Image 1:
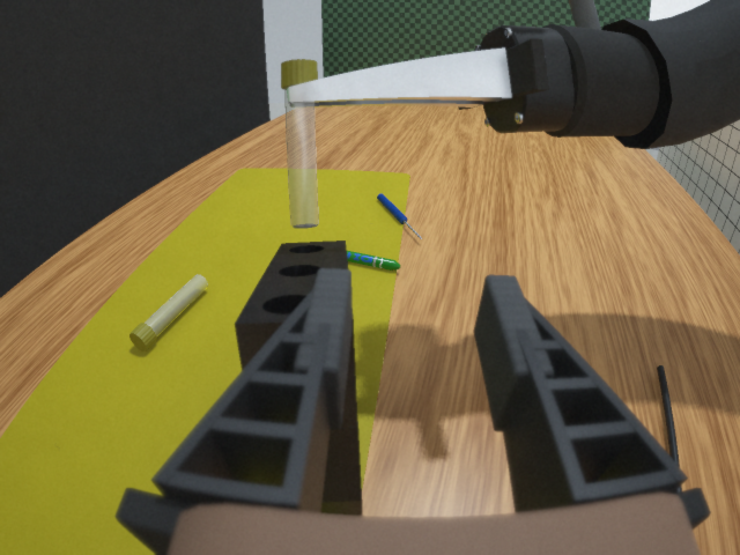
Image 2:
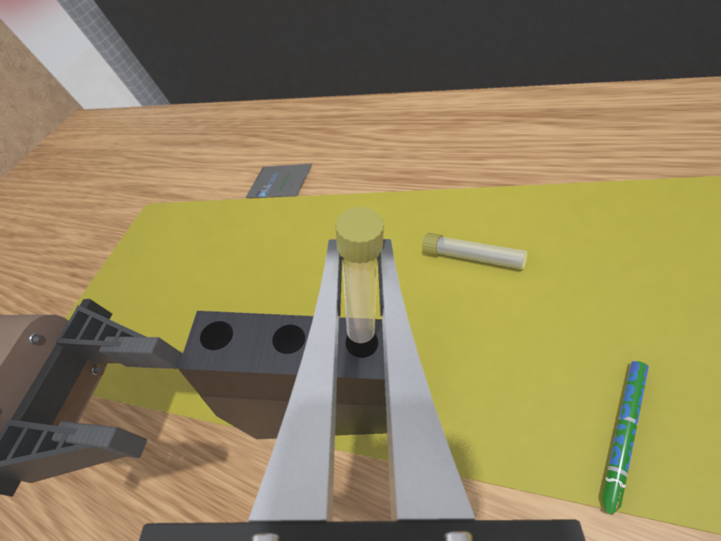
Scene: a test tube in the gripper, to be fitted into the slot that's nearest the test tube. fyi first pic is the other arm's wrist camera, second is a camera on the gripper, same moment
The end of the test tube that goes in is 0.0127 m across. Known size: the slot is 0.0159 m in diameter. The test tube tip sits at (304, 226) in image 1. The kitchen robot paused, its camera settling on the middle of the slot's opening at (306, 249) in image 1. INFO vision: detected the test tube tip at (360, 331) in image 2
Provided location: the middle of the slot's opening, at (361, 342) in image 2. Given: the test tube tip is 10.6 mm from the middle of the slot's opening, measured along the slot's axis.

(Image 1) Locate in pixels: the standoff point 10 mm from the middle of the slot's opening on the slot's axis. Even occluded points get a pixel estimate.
(305, 227)
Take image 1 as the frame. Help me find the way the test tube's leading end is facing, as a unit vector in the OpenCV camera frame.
[0.02, 0.96, 0.29]
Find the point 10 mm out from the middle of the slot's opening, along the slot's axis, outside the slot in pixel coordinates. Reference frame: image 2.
(361, 332)
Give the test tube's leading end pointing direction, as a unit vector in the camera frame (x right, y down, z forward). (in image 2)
[0.00, 0.60, 0.80]
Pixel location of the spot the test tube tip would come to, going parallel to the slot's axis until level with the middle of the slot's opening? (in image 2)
(360, 342)
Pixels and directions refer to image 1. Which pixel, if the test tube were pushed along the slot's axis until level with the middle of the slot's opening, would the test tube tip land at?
(306, 249)
